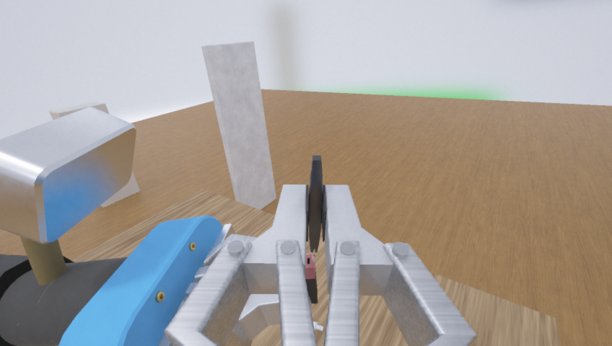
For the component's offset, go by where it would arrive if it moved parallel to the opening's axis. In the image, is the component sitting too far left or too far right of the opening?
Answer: Right

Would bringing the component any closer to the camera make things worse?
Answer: Yes

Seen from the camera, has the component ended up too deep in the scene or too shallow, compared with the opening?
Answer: Too shallow

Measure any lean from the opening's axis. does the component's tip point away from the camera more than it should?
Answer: yes

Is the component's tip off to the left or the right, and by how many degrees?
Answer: The left, 4°

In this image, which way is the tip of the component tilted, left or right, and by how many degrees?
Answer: Left, 4 degrees

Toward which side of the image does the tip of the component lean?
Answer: Left
